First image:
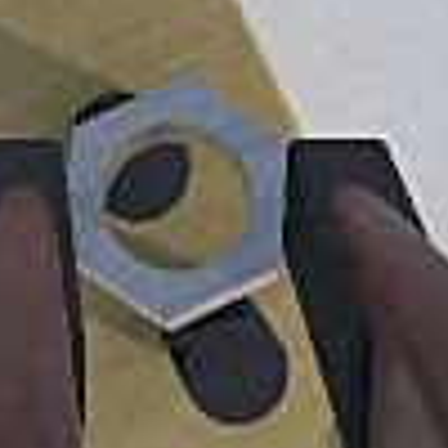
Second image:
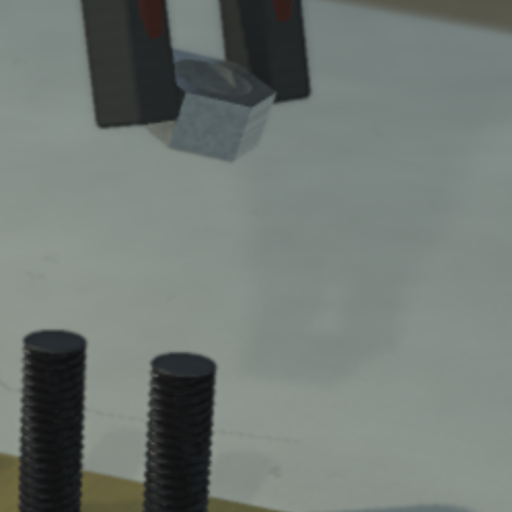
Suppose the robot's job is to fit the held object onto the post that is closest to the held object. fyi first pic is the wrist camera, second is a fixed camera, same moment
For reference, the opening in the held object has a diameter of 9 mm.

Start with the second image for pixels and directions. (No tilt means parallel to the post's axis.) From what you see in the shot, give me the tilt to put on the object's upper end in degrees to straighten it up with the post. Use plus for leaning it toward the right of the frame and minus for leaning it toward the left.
-14°

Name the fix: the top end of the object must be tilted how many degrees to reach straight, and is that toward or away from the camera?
8 degrees away from the camera

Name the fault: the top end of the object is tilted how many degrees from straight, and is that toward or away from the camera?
8 degrees toward the camera

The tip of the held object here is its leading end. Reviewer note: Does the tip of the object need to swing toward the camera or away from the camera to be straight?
The tip needs to swing 8° toward the camera.
